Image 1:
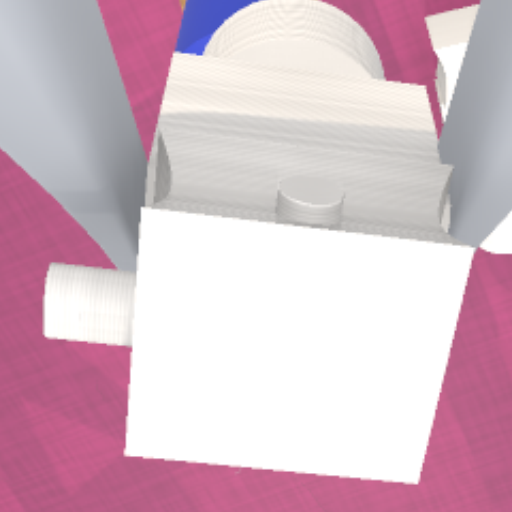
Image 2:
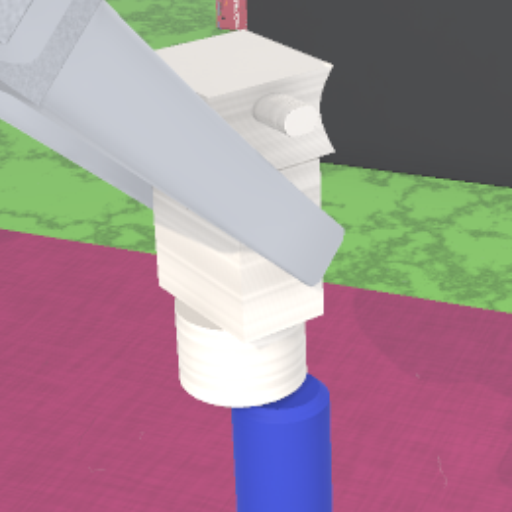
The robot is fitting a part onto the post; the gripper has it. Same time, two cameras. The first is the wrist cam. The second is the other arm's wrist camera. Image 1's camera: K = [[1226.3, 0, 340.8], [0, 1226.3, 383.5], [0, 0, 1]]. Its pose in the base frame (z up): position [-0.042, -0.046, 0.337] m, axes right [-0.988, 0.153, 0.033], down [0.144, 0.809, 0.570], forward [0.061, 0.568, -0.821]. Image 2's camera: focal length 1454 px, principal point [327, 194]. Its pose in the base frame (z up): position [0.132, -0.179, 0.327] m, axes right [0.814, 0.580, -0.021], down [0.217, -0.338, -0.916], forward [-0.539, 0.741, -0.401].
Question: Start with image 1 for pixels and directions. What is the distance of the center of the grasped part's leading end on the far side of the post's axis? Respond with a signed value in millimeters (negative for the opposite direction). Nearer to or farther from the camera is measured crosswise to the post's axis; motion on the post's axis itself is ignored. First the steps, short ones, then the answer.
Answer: Image 1: leading end at [291, 89], post at [237, 105]
Image 2: leading end at [243, 374], post at [279, 388]
Let g be the gap along the axis, d the offset away from image 1's camera, and s the offset to the right in image 1
s ≈ 7.2 mm
In image 1 it looks -3.0 mm out along the axis: 0.38 g + 0.92 d - 0.05 s = -3.0
In image 2 it looks 3.1 mm out along the axis: 0.86 g + 0.32 d + 0.41 s = 3.1
Solving: g = 1.5 mm, d = -3.5 mm
Final answer: -3.5
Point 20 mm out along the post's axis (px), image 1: [231, 167]
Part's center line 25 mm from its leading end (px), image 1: [291, 167]
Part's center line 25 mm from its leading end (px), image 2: [237, 261]
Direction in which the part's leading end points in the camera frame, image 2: [0.02, 0.92, 0.40]
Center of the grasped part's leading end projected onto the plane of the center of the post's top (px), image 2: [243, 380]
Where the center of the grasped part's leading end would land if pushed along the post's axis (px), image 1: [291, 85]
